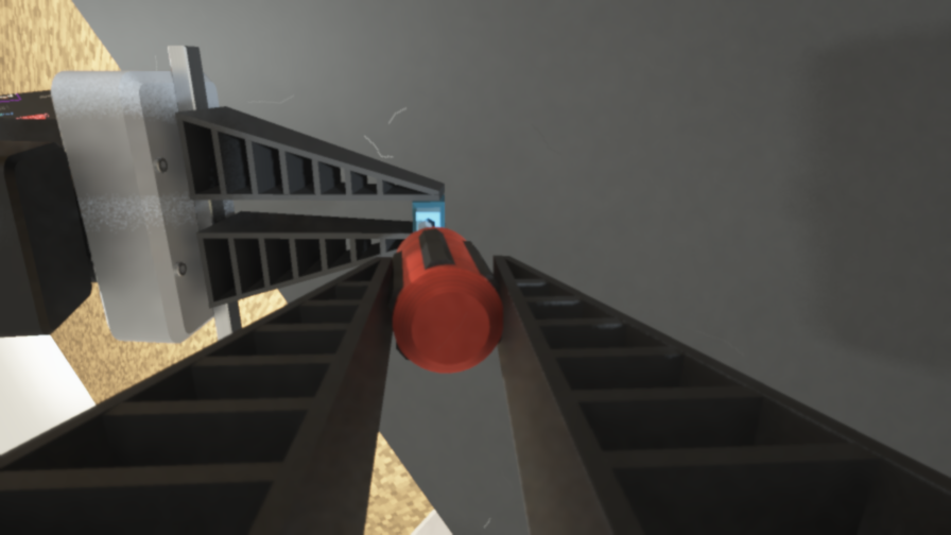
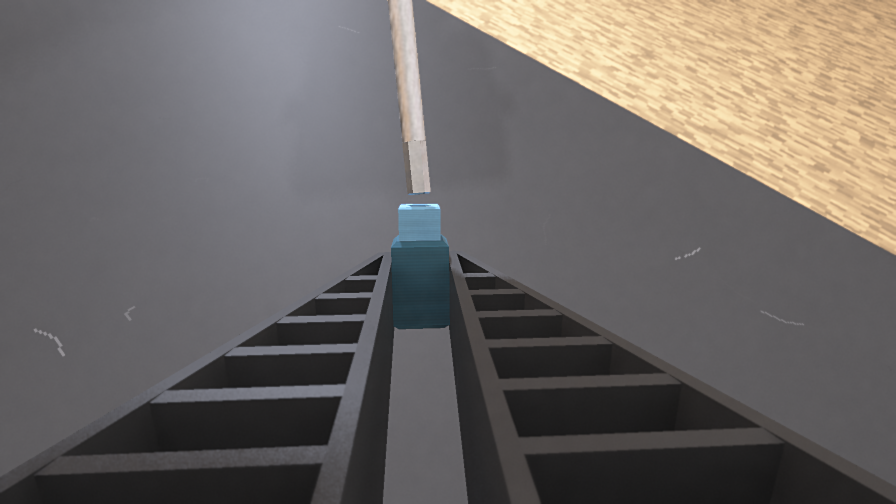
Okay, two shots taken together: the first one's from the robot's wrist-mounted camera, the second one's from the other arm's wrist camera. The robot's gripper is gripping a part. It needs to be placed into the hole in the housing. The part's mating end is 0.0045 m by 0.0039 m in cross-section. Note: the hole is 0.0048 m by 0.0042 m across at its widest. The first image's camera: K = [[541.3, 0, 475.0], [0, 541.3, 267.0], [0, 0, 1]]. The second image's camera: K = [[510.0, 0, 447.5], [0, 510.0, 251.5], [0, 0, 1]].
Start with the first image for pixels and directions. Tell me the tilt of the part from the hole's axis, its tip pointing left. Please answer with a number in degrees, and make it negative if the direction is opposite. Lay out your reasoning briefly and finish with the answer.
Tip at x=424, y=227
50 mm back along its center line: x=436, y=272
If it were straight, that would be at x=418, y=289
The difference has a component of 16.2 px right
At about 4.59 px/mm, that's 16.2 / 4.59 = 3.5 mm
Its rear end leans asin(3.5 / 50) = 4° that way, so its tip points left
Answer: +4
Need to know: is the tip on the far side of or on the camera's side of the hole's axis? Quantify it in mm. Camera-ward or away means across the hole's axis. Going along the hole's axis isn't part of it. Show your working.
The first image: tip at x=424, y=227, hole at x=428, y=225
The second image: tip at x=419, y=194, hole at x=419, y=205
Let g be the gap along the axis, d the offset away from the first image's camera, and s the offset to the right in the first image
s ≈ -1.1 mm
In the first image it looks 0.8 mm out along the axis: 0.27 g + 0.96 d + 0.01 s = 0.8
In the second image it looks 2.2 mm out along the axis: 1.0 g - 0.01 d + 0.09 s = 2.2
Solving: g = 2.3 mm, d = 0.2 mm
Answer: Far side, 0.2 mm
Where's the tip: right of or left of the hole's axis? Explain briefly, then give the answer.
Tip at x=424, y=227, hole at x=428, y=225
Gap along the axis ≈ 2.3 mm
Pushed straight in, it lands at x=424, y=225
Its miss has a component of 3.4 px left
Scale that way ≈ 3.24 px/mm
Offset = 3.4 / 3.24 = 1.0 mm
Answer: Left
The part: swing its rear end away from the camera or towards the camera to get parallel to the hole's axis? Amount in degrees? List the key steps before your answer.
If it were straight, the part would be seen about 16° from end-on
It's seen about 11° from end-on
Its rear end leans 16 - 11 = 5° towards the camera, so its tip points away from the camera
Answer: Away, 5°
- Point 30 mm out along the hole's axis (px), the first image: x=425, y=256
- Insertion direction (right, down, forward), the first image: [-0.06, -0.34, 0.94]
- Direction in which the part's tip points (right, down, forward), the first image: [-0.14, -0.26, 0.95]
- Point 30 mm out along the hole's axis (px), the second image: x=415, y=44
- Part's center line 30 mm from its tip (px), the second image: x=403, y=34
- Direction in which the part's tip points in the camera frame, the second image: [0.09, 0.99, 0.11]
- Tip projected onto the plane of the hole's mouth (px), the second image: x=419, y=205
